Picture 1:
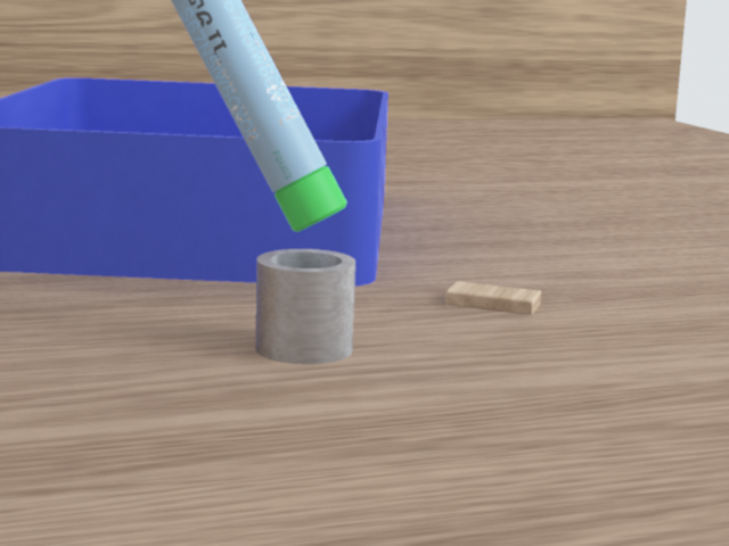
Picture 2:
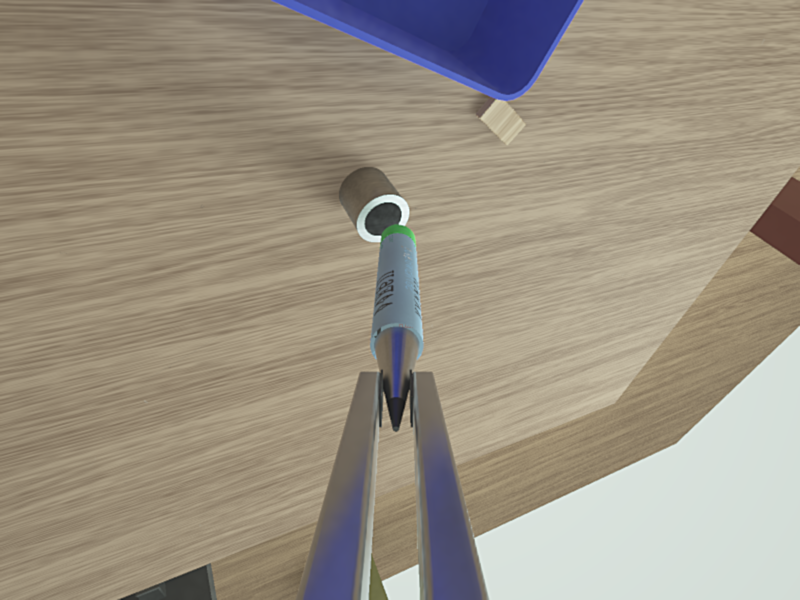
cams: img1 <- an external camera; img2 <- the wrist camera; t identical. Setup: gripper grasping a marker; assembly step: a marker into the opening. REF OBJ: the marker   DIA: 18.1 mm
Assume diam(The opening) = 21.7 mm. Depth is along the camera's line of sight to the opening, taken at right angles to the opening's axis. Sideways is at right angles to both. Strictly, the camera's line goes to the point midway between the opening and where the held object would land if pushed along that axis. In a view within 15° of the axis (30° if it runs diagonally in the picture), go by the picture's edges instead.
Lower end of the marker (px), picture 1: (321,219)
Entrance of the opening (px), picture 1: (306,260)
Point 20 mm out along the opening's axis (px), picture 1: (308,194)
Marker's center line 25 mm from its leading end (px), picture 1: (281,144)
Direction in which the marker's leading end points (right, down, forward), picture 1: [0.46, 0.88, 0.09]
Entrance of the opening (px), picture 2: (383,219)
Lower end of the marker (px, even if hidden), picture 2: (397,240)
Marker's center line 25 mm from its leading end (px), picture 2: (397,259)
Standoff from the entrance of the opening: 13.3 mm
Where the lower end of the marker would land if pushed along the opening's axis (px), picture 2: (387,225)
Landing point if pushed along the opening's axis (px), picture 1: (320,263)

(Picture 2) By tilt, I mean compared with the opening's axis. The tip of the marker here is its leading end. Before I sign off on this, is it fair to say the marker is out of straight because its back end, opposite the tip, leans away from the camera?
No

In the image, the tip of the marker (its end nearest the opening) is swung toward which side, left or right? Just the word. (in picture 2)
right

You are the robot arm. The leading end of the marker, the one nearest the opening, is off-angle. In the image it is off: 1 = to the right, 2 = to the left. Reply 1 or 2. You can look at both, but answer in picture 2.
1

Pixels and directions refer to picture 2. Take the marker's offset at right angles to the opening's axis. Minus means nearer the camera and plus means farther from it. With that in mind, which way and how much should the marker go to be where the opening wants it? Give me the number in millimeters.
-5.4 mm

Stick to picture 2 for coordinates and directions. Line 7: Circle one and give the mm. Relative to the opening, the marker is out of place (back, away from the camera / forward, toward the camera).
Back, away from the camera, 5.4 mm

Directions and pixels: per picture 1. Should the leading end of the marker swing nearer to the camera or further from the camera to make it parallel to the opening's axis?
Further

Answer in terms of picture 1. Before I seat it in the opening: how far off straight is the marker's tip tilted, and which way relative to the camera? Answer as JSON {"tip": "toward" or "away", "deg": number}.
{"tip": "toward", "deg": 10}
